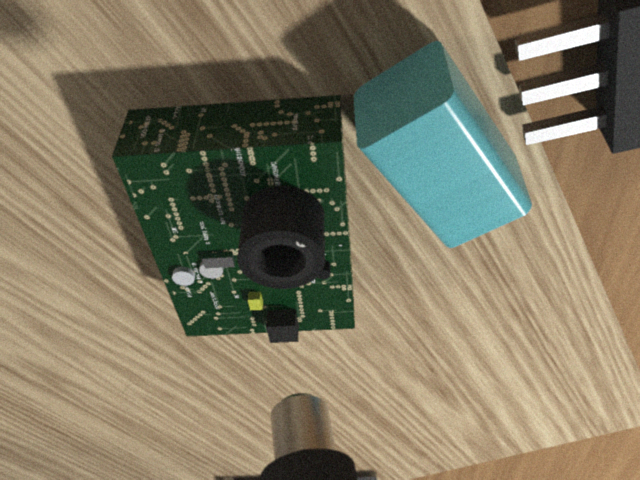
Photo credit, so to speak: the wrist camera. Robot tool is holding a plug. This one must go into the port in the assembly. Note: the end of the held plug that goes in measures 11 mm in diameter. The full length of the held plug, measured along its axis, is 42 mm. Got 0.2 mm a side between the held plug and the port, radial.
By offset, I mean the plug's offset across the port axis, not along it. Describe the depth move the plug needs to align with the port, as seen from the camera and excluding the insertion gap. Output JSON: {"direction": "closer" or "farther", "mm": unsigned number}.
{"direction": "farther", "mm": 1.0}
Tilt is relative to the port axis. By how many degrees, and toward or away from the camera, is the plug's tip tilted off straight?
4.8 degrees, away from the camera.
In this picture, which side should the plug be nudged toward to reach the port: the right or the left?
It should be nudged toward the left.
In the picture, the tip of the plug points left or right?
left
